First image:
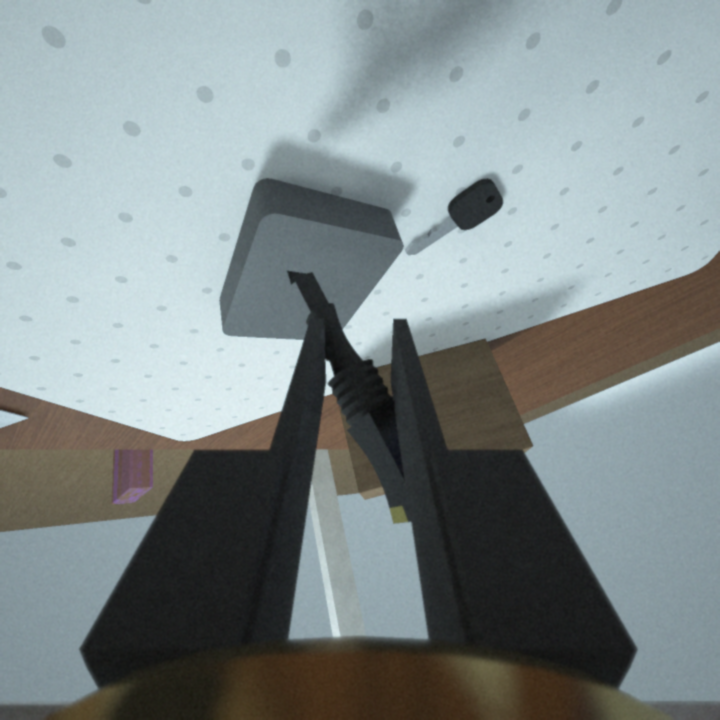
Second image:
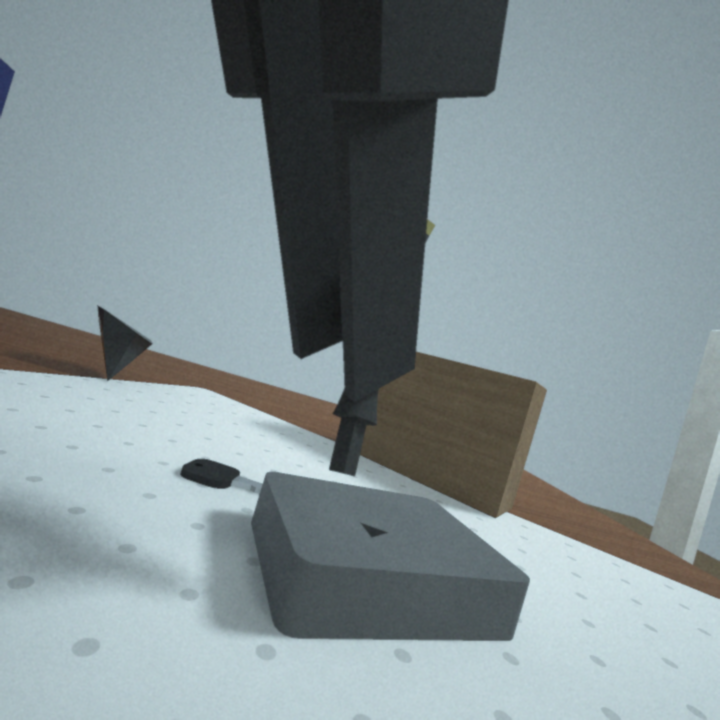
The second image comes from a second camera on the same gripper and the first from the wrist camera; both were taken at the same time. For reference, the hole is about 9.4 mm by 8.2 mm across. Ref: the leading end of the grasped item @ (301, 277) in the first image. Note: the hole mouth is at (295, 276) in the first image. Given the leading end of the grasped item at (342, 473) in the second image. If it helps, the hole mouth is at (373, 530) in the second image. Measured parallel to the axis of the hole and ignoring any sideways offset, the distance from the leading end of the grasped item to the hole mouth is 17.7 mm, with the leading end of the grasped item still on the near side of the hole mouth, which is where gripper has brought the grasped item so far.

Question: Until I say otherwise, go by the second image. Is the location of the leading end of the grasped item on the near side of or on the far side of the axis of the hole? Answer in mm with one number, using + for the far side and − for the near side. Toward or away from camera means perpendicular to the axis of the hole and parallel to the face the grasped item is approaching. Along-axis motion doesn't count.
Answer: -15.3
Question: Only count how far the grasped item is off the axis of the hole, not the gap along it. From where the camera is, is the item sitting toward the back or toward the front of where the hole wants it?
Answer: front
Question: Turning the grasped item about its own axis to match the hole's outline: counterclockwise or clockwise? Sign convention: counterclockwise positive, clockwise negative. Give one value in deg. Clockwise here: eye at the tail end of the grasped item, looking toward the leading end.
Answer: -10.5
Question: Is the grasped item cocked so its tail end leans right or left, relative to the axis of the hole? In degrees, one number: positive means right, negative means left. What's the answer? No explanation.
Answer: -5.0
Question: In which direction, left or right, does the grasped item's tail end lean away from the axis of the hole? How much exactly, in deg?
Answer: Left, 5.0°
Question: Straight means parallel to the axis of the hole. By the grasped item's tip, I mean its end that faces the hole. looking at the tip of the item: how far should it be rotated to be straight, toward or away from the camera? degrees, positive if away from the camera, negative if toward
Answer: +17.0°
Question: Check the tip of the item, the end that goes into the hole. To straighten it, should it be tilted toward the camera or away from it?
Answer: Away from it
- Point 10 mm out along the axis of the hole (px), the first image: (299, 295)
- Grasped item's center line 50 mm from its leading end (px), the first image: (367, 406)
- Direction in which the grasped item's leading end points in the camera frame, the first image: [-0.45, -0.86, 0.22]
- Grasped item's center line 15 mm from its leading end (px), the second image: (354, 419)
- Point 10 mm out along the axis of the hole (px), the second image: (382, 499)
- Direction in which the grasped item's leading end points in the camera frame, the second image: [-0.22, 0.93, -0.31]
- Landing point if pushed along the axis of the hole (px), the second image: (323, 536)
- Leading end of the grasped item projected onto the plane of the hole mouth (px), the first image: (292, 240)
